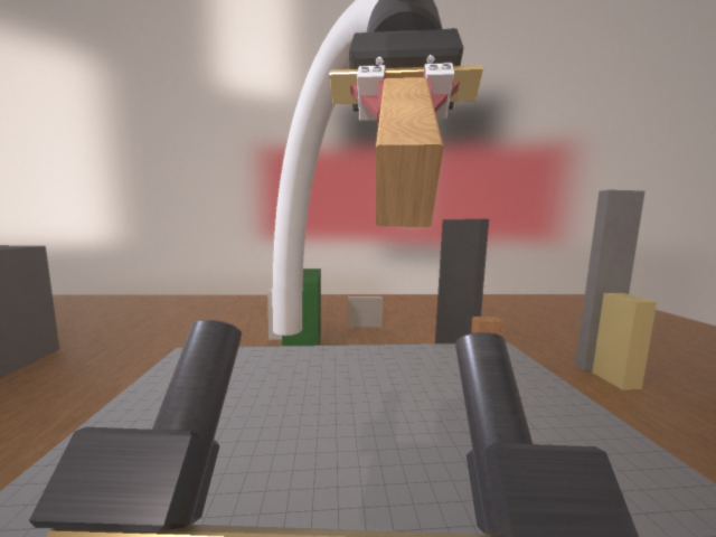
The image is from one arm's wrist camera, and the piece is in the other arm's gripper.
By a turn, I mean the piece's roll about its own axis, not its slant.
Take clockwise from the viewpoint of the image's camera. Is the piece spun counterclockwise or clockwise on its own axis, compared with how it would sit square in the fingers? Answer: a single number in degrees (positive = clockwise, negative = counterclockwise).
0
